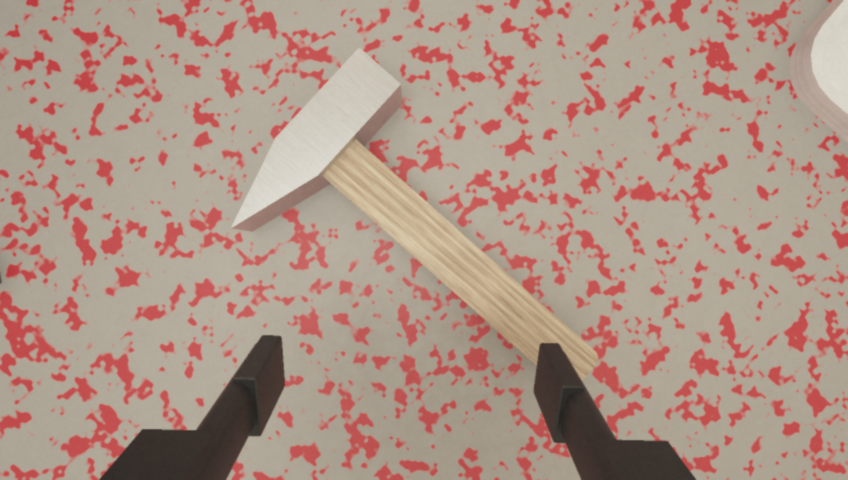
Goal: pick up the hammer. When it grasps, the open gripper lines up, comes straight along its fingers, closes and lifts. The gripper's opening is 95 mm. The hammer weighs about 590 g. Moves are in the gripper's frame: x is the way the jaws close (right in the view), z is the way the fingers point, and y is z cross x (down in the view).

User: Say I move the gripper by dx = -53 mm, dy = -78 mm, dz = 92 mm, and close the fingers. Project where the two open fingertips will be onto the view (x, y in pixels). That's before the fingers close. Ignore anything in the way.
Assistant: (226, 128) and (407, 135)

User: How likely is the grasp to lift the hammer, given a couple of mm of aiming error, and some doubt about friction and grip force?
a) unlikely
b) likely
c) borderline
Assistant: c
